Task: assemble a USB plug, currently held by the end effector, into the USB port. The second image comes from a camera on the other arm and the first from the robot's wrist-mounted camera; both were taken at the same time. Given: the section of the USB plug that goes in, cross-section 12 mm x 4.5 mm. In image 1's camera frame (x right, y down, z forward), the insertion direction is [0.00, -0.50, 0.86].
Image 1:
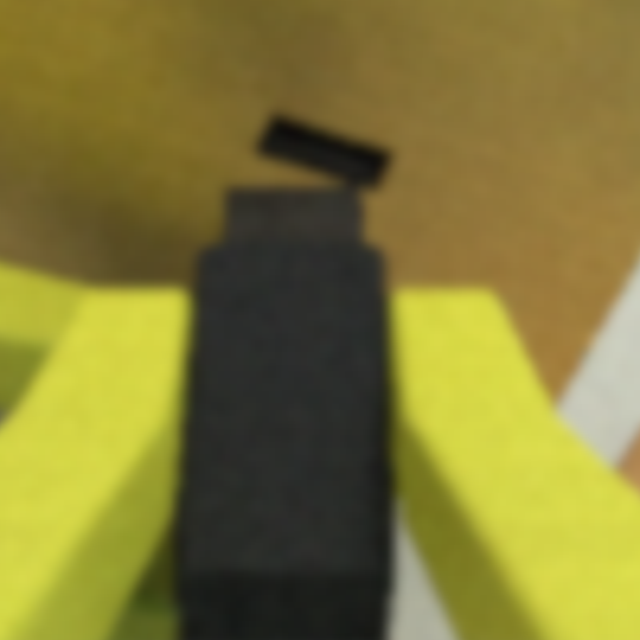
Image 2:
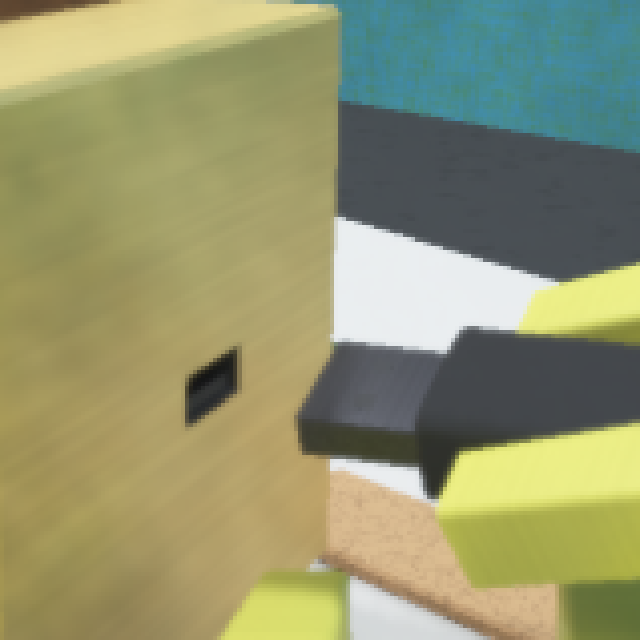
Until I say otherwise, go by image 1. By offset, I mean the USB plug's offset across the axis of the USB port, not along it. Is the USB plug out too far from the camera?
No
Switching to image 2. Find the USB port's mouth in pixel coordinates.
(214, 385)
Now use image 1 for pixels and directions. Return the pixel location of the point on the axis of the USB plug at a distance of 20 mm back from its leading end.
(290, 347)
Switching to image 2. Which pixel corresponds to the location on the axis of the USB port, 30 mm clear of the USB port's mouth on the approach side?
(513, 426)
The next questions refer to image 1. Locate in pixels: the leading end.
(294, 204)
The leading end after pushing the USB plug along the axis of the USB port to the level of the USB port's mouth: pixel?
(295, 127)
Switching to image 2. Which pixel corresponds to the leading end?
(319, 395)
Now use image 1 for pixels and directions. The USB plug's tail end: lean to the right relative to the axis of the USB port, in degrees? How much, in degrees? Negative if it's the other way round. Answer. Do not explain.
0
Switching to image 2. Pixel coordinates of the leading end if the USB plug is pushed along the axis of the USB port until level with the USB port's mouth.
(198, 378)
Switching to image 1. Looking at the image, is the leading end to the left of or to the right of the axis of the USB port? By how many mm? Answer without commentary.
Left, 2.7 mm
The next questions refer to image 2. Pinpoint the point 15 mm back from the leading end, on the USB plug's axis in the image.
(474, 415)
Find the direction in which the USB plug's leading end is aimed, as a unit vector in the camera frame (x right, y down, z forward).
[-0.96, -0.11, 0.27]
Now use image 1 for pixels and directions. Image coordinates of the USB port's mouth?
(324, 153)
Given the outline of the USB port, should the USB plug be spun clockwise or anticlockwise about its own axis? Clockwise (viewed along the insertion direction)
Clockwise
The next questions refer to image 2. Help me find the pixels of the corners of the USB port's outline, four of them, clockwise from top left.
(186, 378), (240, 343), (239, 391), (186, 429)
